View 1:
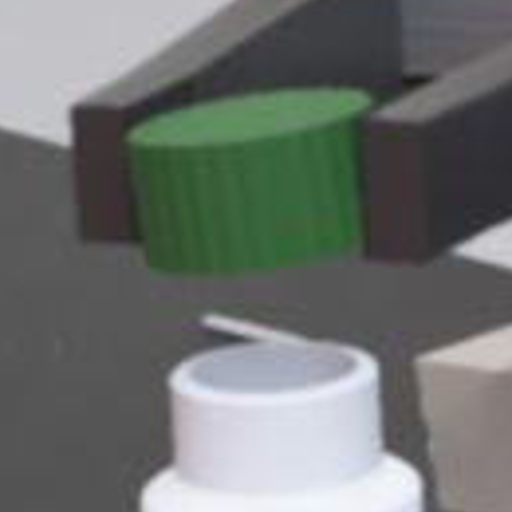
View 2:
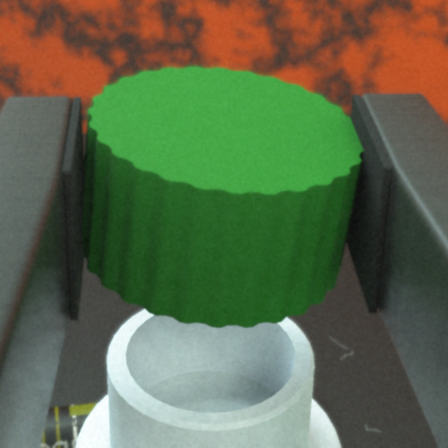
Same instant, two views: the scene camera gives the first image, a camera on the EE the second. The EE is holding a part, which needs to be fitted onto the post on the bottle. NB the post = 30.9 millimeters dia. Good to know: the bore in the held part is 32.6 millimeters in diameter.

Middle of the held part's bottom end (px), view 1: (268, 244)
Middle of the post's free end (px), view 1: (273, 369)
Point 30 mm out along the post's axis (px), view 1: (260, 173)
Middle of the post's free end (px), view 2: (210, 352)
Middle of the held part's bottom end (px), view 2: (210, 245)
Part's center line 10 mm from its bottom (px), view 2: (218, 183)
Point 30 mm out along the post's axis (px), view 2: (214, 177)
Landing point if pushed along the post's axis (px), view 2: (208, 353)
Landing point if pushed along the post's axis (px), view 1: (276, 368)
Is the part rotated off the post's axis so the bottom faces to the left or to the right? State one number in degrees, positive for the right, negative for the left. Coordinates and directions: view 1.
+5
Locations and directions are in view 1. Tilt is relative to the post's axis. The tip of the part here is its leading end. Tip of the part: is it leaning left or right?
Right.
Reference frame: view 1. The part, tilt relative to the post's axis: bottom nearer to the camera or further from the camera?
Nearer
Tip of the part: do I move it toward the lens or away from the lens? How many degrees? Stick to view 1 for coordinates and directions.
Away from the lens, 3°
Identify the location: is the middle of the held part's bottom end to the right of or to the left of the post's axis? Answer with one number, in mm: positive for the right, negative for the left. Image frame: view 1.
+0.5
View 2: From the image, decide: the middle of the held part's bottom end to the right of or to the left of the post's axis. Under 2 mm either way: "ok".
ok
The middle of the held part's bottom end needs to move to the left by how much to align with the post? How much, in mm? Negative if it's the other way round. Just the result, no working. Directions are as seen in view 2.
-0.4
